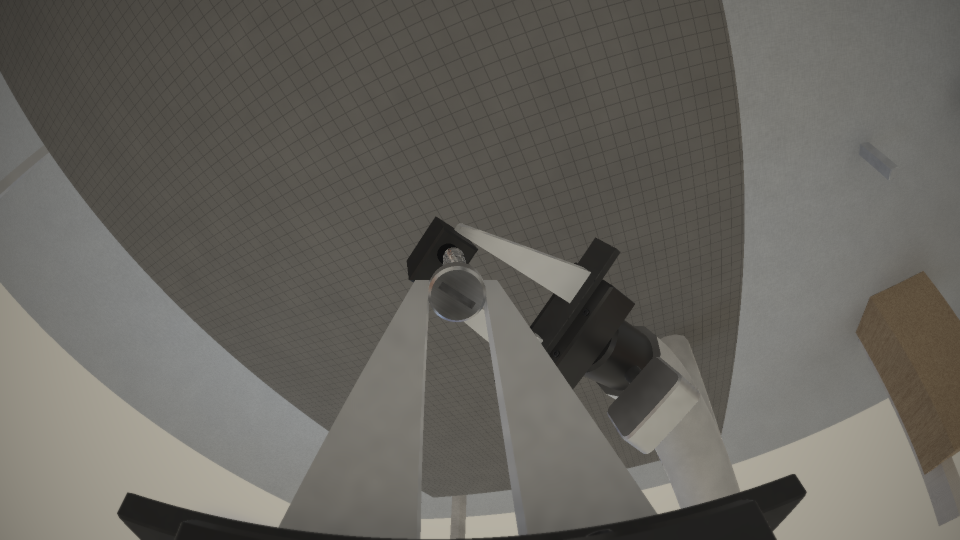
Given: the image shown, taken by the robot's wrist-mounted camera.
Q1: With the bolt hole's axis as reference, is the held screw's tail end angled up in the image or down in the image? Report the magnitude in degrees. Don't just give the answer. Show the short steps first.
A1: Leading end at (453, 257)
50 mm back along its center line: (456, 286)
If it were straight, that would be at (473, 290)
The difference has a component of 4.0 px up in the image
At about 2.75 px/mm, that's 4.0 / 2.75 = 1.5 mm
Its tail end leans asin(1.5 / 50) = 2° that way, so its leading end points down in the image
Answer: up, 2°
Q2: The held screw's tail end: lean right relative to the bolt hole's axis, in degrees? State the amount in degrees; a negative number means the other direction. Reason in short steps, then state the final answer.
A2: Leading end at (453, 257)
50 mm back along its center line: (456, 286)
If it were straight, that would be at (473, 290)
The difference has a component of 16.8 px left
At about 2.85 px/mm, that's 16.8 / 2.85 = 5.9 mm
Its tail end leans asin(5.9 / 50) = 7° that way, so its leading end points right
Answer: -7
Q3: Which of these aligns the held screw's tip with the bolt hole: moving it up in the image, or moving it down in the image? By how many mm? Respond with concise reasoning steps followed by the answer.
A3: Leading end at (453, 257), bolt hole at (448, 254)
Gap along the axis ≈ 9.4 mm
Pushed straight in, it lands at (450, 253)
Its miss has a component of 1.2 px up in the image
Scale that way ≈ 2.01 px/mm
Offset = 1.2 / 2.01 = 0.6 mm
Answer: down, 0.6 mm
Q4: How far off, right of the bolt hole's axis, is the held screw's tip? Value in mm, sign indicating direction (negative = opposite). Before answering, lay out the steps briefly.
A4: Leading end at (453, 257), bolt hole at (448, 254)
Gap along the axis ≈ 9.4 mm
Pushed straight in, it lands at (450, 253)
Its miss has a component of 2.8 px right
Scale that way ≈ 2.05 px/mm
Offset = 2.8 / 2.05 = 1.4 mm
Answer: +1.4
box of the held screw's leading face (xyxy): [443, 247, 463, 267]
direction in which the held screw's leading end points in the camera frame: [-0.08, -0.23, 0.97]
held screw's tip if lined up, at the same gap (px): (450, 258)
